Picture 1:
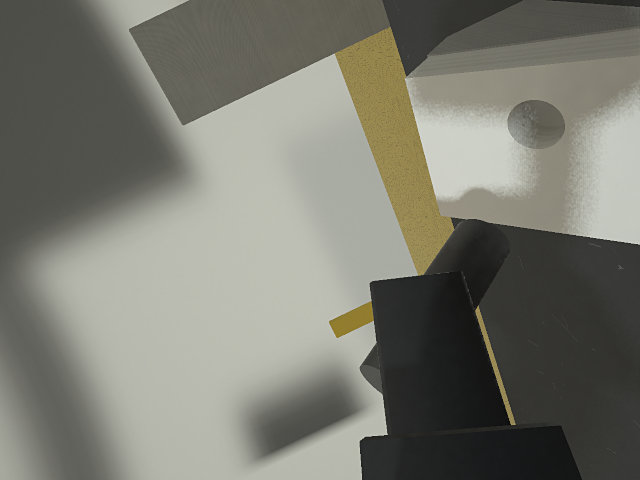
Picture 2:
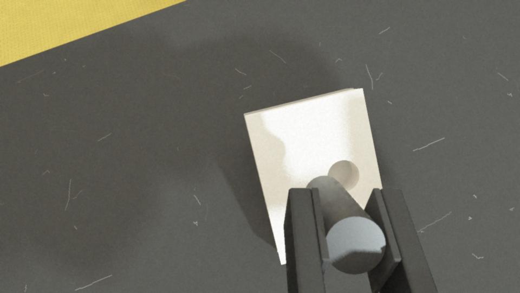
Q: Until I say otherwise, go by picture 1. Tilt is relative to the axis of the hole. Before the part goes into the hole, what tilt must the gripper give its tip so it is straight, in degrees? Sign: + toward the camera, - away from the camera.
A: -3.0°
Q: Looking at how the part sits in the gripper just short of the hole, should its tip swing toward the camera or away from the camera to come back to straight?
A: Its tip should swing 3.0° away from the camera.
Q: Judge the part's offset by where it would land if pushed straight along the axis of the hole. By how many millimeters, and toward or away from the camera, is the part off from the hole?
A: 17 mm away from the camera.
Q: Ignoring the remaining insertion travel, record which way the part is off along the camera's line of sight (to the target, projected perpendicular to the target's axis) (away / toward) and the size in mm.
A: Away, 17 mm
